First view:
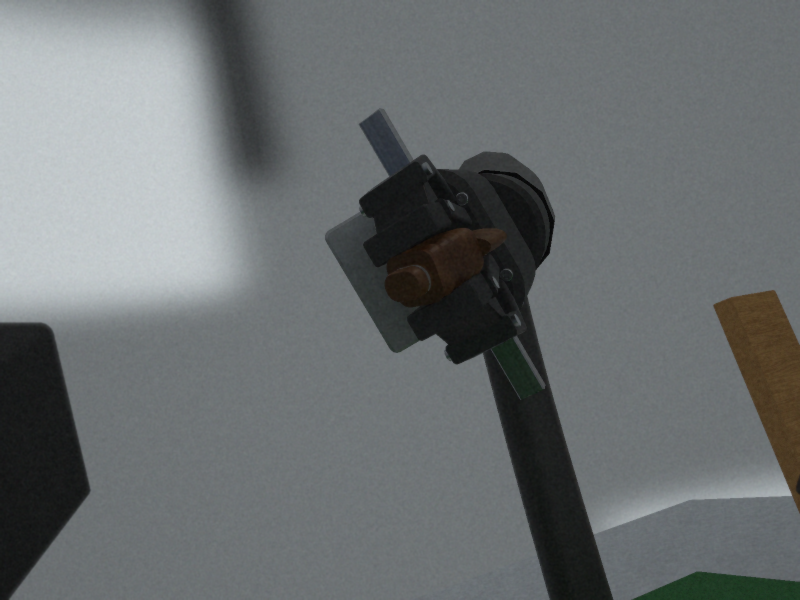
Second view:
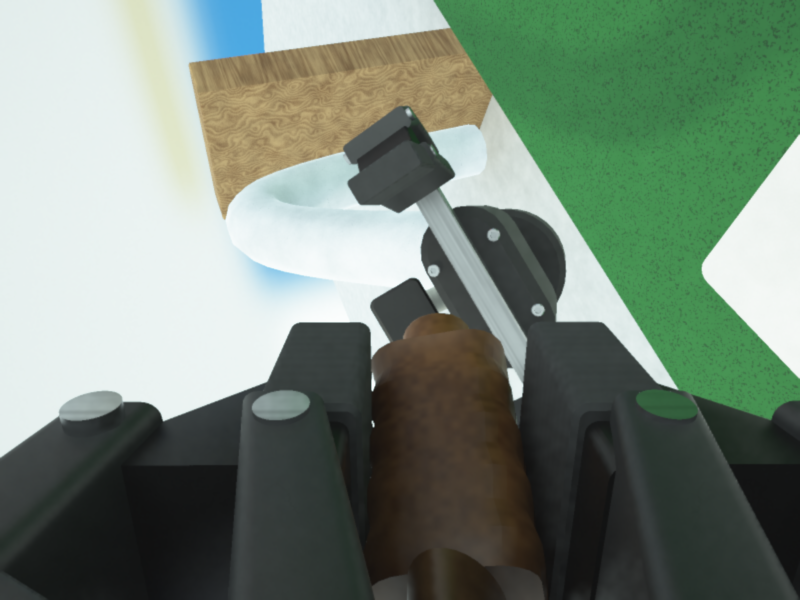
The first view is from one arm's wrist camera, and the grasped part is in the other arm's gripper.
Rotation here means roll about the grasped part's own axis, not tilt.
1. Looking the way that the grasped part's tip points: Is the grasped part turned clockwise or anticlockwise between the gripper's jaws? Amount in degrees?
anticlockwise, 13°

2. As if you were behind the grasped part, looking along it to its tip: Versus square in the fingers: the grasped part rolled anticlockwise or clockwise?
anticlockwise

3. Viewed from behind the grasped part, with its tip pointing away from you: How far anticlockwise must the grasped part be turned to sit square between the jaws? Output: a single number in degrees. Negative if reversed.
-13

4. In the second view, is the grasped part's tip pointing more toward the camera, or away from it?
away

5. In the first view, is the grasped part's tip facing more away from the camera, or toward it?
toward
